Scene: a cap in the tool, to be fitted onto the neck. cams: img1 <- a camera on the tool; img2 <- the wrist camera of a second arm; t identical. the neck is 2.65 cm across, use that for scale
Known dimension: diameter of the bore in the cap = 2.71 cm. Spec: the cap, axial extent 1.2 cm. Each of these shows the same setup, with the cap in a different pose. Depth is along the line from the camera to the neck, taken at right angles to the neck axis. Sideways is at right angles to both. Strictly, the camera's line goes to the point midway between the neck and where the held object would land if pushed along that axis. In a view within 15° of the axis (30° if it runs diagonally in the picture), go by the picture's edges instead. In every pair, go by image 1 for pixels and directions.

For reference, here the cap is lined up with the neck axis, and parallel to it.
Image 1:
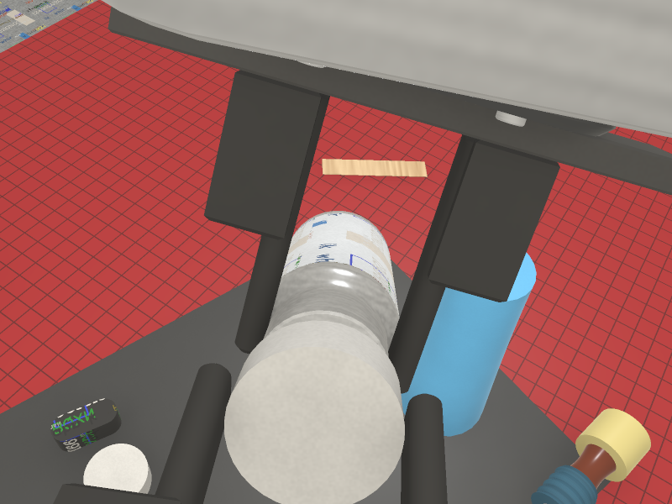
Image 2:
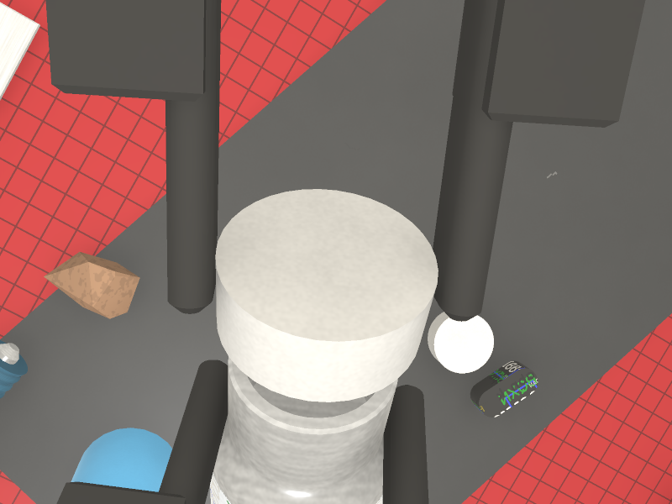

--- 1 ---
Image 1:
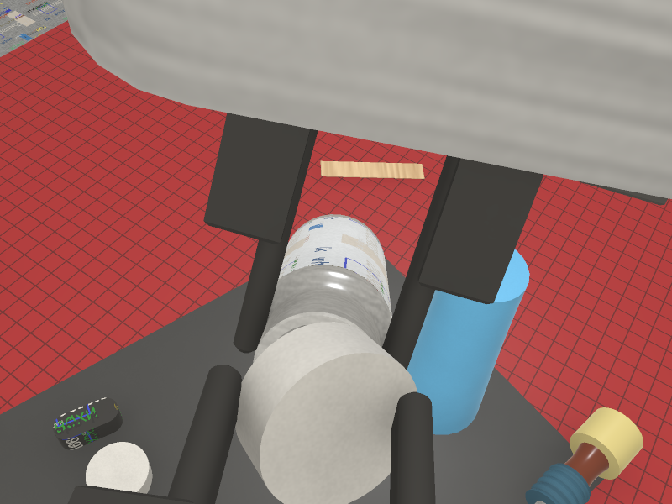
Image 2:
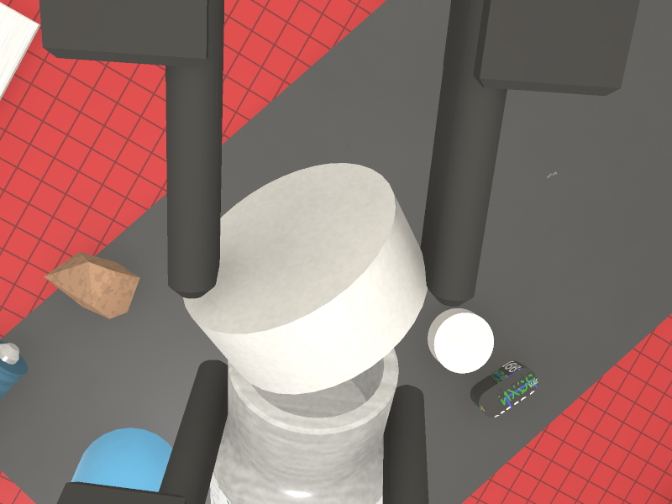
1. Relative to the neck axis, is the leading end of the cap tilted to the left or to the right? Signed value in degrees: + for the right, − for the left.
-30

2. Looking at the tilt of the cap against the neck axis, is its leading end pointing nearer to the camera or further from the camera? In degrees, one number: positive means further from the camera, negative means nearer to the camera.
-2

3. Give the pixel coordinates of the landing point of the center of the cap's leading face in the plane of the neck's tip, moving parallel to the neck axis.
(317, 362)

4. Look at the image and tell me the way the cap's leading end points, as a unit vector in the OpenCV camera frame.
[-0.46, -0.32, 0.83]

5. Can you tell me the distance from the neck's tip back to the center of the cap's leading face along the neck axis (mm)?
15 mm

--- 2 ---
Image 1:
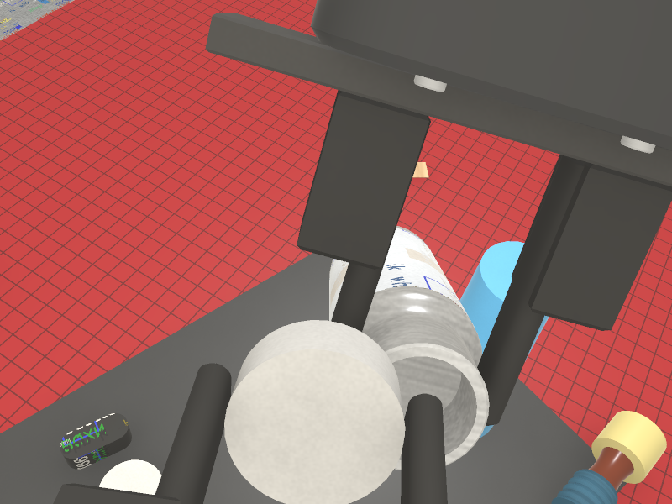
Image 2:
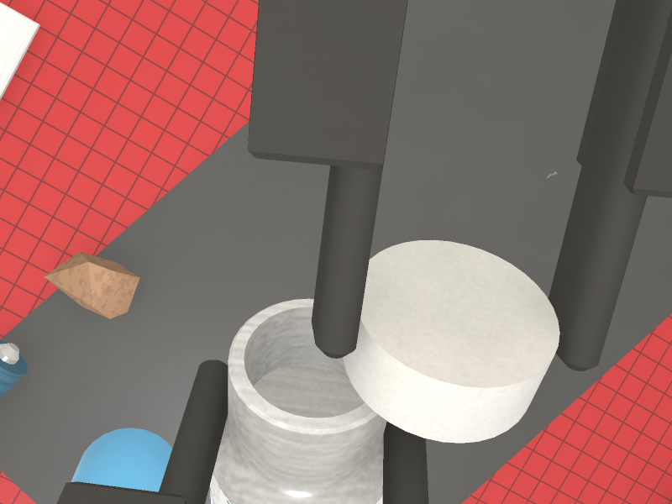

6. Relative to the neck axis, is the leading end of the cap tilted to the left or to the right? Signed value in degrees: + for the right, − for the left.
+2

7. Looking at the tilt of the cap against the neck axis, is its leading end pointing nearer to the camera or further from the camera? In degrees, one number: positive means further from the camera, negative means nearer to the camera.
-2

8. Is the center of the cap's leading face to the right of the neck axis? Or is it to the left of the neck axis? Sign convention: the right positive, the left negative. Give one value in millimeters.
-18

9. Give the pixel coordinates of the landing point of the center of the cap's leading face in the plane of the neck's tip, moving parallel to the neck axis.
(318, 391)

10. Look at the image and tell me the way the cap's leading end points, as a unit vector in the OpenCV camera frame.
[0.02, -0.29, 0.96]

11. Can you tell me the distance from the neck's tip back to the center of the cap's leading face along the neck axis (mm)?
1 mm

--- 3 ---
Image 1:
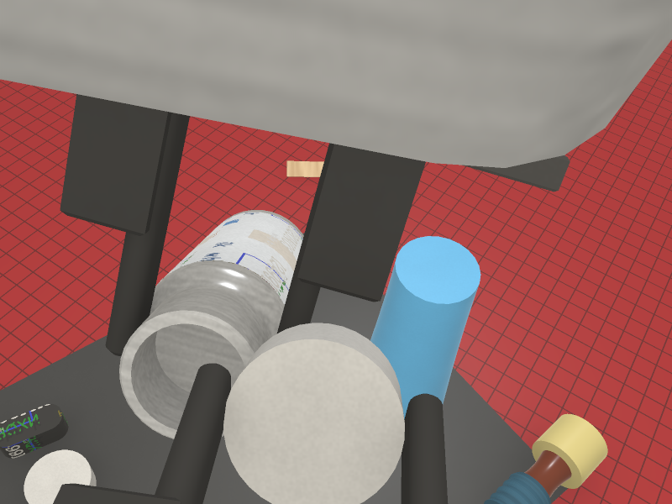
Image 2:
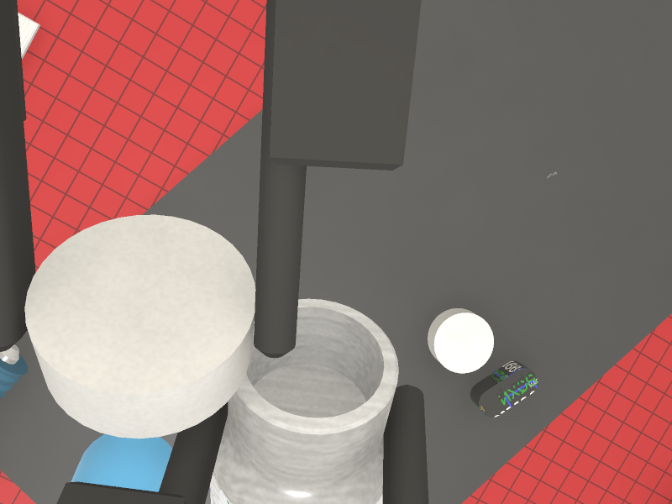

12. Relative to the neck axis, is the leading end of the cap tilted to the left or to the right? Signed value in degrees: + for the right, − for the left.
+3

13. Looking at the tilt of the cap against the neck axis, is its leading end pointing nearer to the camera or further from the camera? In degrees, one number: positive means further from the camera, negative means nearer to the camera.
+7

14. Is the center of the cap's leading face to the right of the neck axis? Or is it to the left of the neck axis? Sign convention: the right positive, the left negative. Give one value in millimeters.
+24

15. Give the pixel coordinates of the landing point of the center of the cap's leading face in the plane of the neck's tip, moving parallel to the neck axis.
(320, 396)

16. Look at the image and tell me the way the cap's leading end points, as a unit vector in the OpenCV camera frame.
[0.06, -0.11, 0.99]

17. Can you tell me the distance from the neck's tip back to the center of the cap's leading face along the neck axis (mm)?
3 mm

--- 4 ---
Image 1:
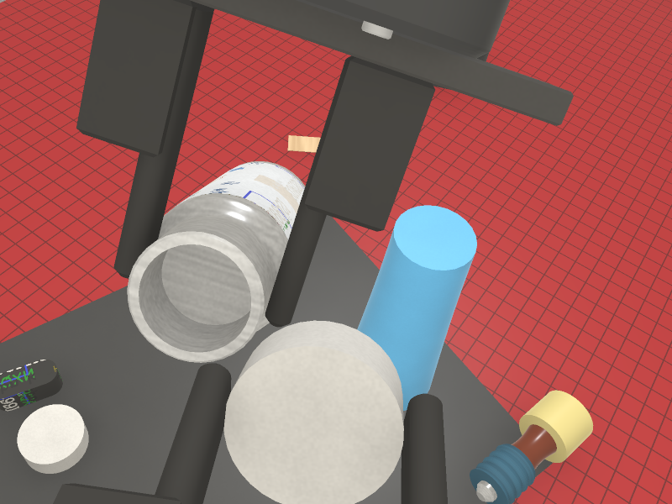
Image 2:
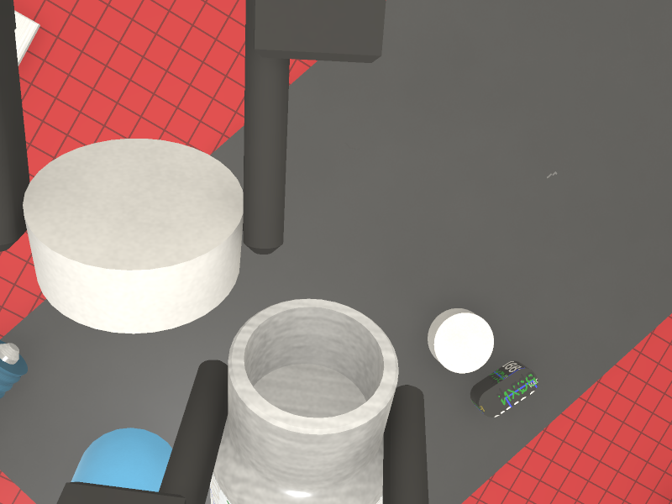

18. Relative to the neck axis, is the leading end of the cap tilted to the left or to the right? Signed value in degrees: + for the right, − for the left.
+2

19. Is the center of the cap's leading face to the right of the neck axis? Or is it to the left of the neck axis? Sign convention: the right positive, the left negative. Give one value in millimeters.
+28

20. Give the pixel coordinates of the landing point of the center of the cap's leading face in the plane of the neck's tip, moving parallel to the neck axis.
(323, 375)

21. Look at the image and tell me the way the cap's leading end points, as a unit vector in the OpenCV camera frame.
[0.08, -0.24, 0.97]

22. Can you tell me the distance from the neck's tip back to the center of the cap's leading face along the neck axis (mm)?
9 mm
